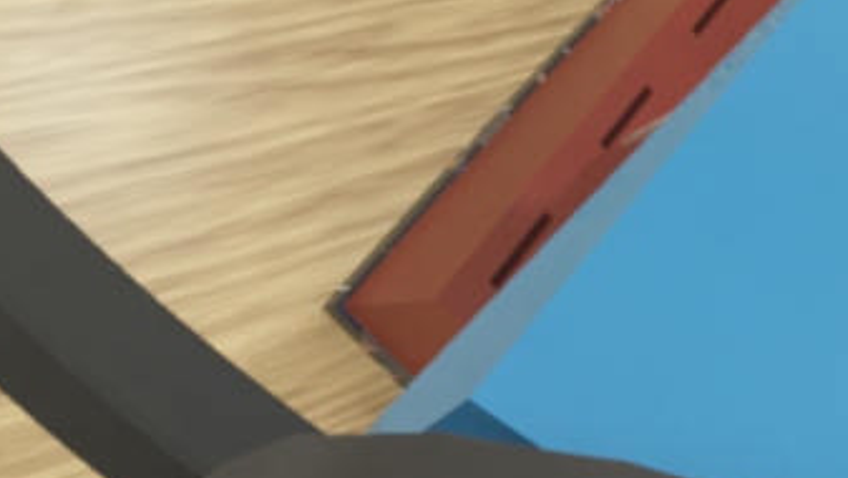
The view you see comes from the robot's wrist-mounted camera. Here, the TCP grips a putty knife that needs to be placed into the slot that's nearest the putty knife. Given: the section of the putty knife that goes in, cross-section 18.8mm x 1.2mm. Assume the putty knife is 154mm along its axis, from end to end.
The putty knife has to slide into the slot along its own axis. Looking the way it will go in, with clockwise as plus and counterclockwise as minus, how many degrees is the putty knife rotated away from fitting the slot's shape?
+17°
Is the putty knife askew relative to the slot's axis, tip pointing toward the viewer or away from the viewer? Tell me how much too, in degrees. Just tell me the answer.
11 degrees away
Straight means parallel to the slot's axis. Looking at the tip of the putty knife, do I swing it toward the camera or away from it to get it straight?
Toward
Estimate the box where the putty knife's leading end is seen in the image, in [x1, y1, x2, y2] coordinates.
[619, 116, 665, 144]
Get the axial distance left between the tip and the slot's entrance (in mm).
7.8
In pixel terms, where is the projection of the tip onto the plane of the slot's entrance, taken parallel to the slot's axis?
(620, 136)
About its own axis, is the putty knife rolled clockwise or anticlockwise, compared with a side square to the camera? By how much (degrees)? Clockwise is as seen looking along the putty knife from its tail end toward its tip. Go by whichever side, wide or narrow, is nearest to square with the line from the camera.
5 degrees anticlockwise
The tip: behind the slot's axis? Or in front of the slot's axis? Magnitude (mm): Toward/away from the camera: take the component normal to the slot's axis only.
3.4 mm in front
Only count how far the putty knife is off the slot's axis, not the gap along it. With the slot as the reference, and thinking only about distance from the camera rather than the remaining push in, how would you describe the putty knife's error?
Closer to the camera than the target
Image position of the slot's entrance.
(627, 117)
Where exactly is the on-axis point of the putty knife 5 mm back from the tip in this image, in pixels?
(653, 125)
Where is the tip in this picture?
(642, 130)
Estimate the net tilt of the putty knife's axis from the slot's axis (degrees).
12
